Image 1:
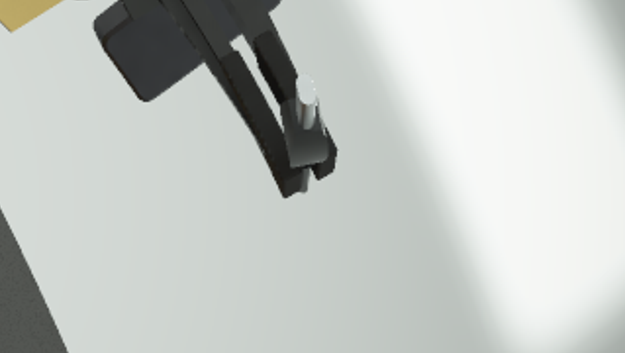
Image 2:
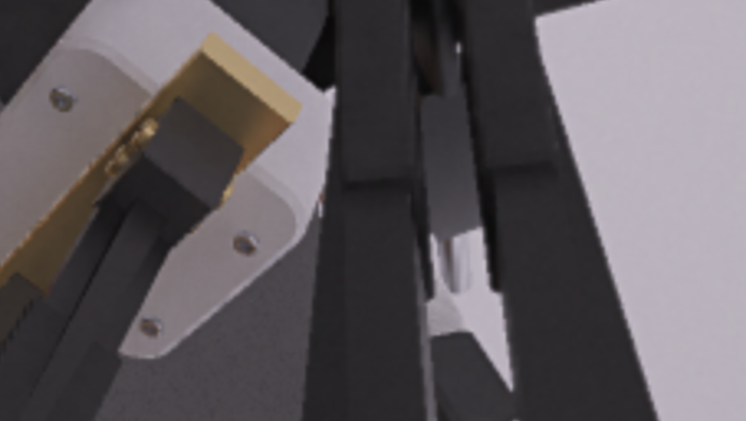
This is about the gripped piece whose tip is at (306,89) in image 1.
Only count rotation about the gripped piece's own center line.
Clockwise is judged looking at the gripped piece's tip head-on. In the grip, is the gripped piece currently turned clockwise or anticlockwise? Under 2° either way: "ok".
Clockwise
